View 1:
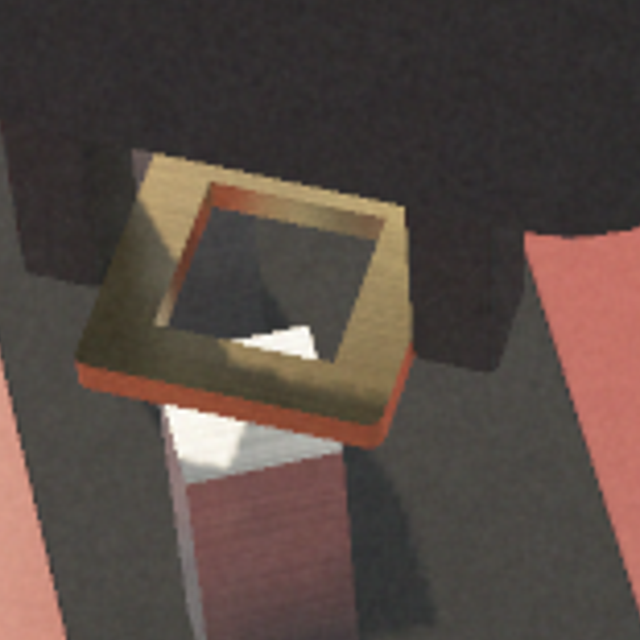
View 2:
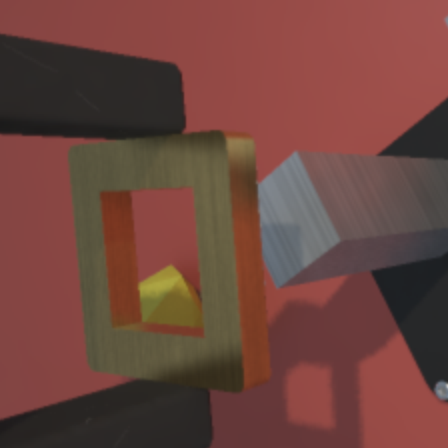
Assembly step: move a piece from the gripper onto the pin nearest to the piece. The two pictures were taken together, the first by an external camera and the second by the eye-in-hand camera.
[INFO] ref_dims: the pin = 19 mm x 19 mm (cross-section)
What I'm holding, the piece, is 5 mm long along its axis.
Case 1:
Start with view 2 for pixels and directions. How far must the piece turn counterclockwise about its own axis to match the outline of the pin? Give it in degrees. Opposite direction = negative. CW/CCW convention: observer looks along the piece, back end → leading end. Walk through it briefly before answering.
Across its leading end, its midline runs from [170, 140] to [189, 372]
Matched to the pin, that would run from [135, 158] to [227, 363]
So it's rolled about 29° clockwise
So: 29
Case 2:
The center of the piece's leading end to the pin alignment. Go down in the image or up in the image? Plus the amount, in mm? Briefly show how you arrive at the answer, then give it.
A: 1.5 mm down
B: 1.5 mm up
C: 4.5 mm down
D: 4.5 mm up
Leading end at [180, 258], pin at [286, 221]
Gap along the axis ≈ 22.1 mm
Pushed straight on, it lands at [291, 244]
Its miss has a component of 23.8 px down in the image
Scale that way ≈ 5.34 px/mm
Offset = 23.8 / 5.34 = 4.5 mm
So: D
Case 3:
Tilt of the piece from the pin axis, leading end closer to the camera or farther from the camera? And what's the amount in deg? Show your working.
Leading end at [180, 258]
10 mm back along its center line: [112, 266]
If it were straight, that would be at [112, 266]
The difference has a component of 0.0 px closer to the camera
At about 4.35 px/mm, that's 0.0 / 4.35 = 0.0 mm
Its back end leans asin(0.0 / 10) = 0° that way
So: 0 degrees
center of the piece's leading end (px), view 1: [273, 295]
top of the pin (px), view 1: [247, 404]
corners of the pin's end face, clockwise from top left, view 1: [153, 358], [307, 325], [342, 450], [185, 484]
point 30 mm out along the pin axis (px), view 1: [230, 252]
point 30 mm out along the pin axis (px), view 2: [121, 233]
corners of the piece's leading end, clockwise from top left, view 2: [98, 147], [255, 131], [273, 384], [118, 362]
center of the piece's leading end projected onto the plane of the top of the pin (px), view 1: [284, 405]
